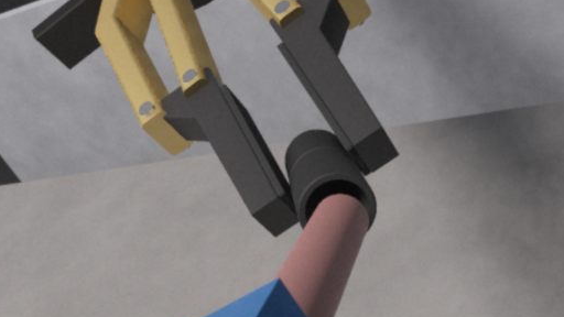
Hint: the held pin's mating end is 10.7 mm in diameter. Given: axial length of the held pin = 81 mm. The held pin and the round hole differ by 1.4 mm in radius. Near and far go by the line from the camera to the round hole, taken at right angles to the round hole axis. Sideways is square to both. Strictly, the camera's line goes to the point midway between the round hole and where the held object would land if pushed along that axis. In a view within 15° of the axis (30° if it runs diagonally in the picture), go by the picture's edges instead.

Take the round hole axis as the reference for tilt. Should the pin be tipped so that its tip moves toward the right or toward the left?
Its tip should move toward the left.

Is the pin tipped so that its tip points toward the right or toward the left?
Its tip points toward the right.

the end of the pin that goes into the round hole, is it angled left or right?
right

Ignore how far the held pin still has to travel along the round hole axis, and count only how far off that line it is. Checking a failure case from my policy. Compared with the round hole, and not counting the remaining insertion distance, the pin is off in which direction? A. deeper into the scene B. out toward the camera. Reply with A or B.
B

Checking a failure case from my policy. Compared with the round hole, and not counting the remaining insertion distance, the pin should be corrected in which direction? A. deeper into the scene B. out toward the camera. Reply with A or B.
A

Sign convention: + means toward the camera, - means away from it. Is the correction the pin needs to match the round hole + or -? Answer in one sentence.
The correction is -.
